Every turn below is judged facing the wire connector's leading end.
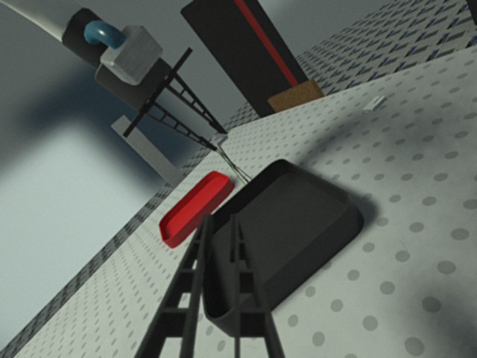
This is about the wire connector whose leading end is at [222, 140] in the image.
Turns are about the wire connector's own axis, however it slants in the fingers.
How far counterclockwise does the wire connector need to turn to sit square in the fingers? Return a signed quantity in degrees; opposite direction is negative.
+11
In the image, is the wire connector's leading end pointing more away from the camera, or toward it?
Toward
